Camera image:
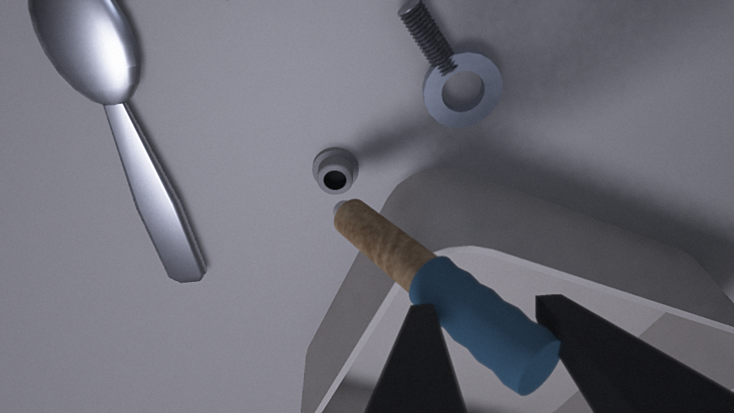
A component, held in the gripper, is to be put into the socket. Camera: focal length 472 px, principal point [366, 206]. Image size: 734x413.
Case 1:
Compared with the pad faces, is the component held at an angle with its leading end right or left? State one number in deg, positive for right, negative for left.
-33
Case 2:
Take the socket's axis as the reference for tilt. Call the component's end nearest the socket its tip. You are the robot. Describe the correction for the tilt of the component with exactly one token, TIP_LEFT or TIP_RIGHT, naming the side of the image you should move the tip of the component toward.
TIP_RIGHT
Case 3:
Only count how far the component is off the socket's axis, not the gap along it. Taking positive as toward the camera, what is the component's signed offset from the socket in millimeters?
-1.7 mm
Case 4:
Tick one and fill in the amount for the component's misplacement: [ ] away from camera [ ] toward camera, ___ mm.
Away from camera, 1.7 mm
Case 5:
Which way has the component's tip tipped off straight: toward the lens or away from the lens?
Away from the lens, by 7°.
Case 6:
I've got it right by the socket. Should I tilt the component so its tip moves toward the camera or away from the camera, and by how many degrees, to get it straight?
Tip toward the camera, 7°
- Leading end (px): [341, 209]
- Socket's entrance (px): [335, 180]
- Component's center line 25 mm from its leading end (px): [388, 247]
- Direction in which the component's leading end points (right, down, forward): [-0.57, -0.42, 0.71]
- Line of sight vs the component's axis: 43°
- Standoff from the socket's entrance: 14.3 mm
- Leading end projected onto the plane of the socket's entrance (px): [342, 185]
